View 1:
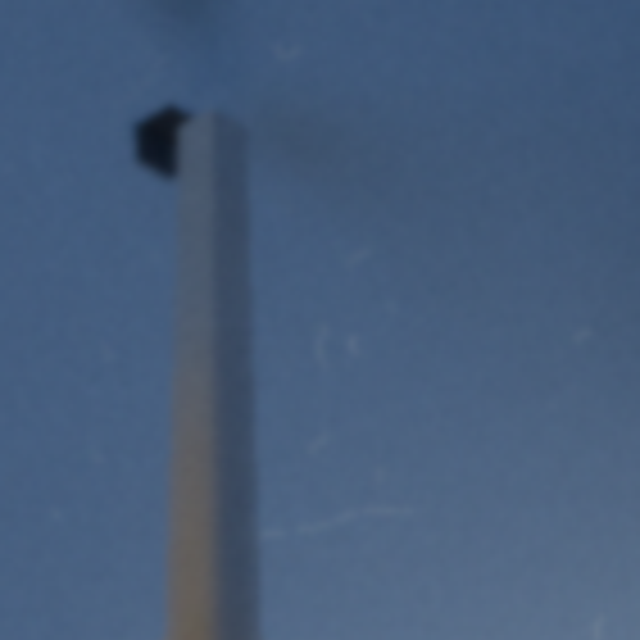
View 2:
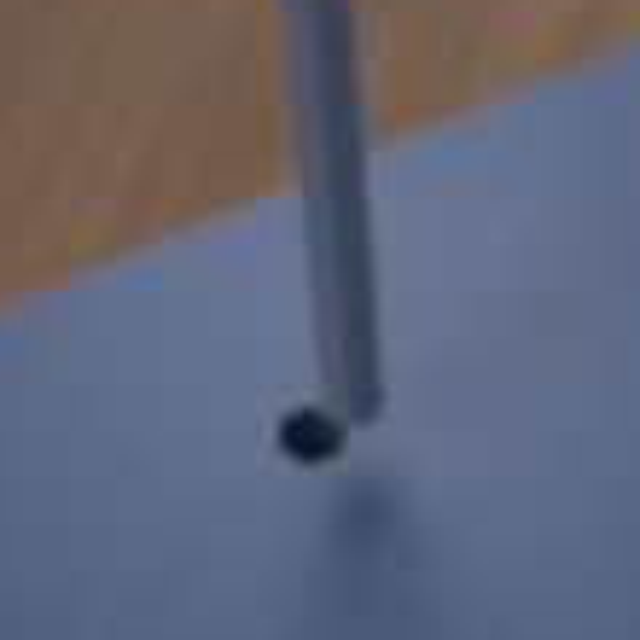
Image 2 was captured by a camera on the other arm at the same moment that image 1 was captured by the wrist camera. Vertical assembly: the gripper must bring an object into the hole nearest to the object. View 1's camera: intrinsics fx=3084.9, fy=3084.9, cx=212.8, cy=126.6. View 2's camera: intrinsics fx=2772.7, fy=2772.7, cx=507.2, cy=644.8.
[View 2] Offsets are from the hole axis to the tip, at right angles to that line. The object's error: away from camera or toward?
Toward the camera.
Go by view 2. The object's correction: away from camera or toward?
Away from the camera.
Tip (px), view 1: [213, 142]
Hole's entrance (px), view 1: [171, 143]
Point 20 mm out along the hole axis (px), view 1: [165, 344]
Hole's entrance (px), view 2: [311, 434]
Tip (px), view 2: [354, 405]
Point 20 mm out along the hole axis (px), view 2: [283, 193]
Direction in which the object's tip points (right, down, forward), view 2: [0.00, 0.47, 0.88]
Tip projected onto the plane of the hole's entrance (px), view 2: [358, 448]
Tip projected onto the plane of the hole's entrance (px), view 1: [213, 107]
